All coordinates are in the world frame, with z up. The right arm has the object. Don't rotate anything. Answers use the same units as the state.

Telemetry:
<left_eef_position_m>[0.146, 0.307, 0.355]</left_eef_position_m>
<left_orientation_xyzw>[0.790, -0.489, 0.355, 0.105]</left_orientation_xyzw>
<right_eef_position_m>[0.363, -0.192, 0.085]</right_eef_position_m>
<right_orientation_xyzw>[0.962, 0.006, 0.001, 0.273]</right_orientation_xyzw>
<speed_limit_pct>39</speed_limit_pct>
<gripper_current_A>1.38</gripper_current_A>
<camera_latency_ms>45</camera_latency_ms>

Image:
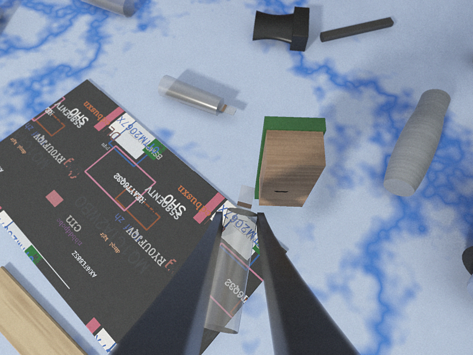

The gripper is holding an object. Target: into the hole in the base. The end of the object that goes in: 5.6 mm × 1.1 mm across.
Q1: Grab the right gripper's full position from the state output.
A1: [0.363, -0.192, 0.085]

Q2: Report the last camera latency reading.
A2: 45 ms

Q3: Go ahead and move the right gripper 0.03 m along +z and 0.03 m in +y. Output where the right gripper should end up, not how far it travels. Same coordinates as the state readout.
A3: [0.363, -0.162, 0.115]
